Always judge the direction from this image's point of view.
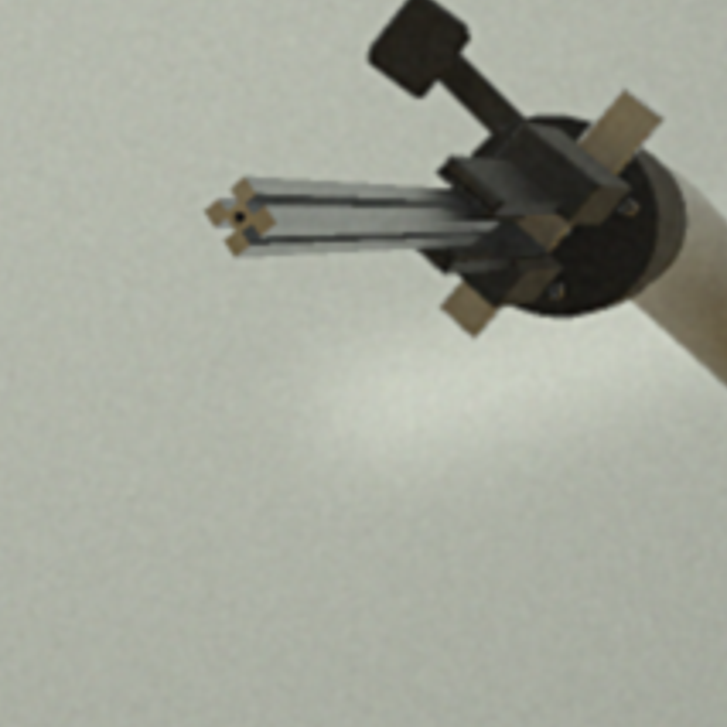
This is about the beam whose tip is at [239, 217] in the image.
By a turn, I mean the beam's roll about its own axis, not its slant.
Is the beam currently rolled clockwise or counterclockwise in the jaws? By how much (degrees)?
Clockwise, 12 deg
